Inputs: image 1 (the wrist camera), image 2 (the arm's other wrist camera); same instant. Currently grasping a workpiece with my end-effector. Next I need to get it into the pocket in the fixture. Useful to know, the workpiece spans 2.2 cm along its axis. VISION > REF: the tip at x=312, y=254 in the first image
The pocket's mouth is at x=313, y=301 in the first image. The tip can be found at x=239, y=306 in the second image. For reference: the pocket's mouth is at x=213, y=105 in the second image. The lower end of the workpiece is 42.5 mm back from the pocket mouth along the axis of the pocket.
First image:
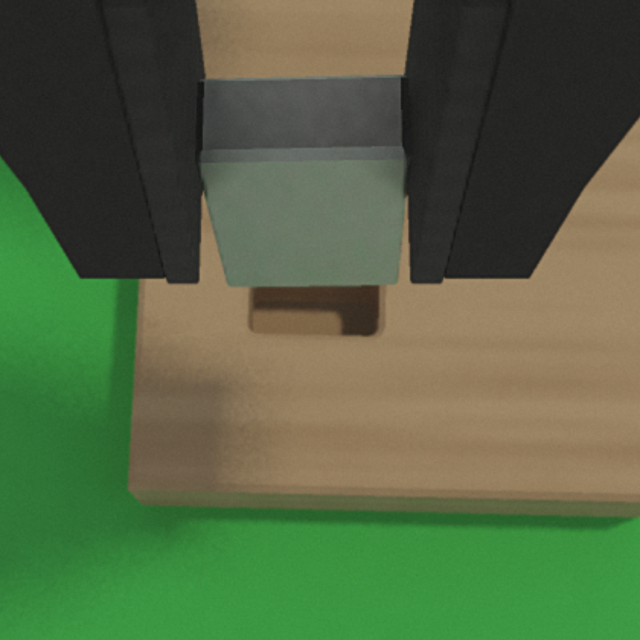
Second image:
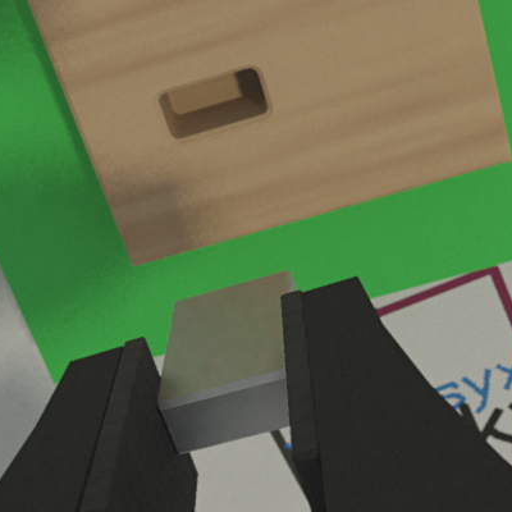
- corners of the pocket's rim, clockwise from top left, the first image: x=249, y=269, x=380, y=271, x=379, y=334, x=246, y=331
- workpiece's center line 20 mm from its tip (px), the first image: x=303, y=128
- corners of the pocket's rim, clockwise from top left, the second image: x=156, y=97, x=255, y=67, x=270, y=114, x=172, y=142
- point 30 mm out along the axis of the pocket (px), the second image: x=214, y=188
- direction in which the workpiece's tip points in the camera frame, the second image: [0.05, -0.32, 0.95]
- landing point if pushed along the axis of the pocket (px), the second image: x=232, y=162
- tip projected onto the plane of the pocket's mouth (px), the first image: x=311, y=381

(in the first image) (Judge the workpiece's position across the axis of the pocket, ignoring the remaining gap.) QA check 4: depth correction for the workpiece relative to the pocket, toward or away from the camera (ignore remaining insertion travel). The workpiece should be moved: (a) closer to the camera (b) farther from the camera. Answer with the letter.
b

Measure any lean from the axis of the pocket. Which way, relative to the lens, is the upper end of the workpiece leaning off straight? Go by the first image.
Away from the lens

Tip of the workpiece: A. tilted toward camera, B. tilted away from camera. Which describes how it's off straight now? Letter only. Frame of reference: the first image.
A

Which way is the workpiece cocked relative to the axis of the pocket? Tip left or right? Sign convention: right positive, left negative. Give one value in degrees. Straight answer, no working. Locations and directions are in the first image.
2

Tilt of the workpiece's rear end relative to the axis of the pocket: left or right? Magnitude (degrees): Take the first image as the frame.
left, 2 degrees

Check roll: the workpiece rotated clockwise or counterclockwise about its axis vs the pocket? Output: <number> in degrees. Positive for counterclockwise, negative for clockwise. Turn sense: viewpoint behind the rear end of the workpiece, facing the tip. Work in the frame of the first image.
1

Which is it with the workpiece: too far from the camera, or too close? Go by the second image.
Too far from the camera, 9.8 mm.

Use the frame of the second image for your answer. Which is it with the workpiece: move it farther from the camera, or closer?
Move it closer to the camera, 9.8 mm.
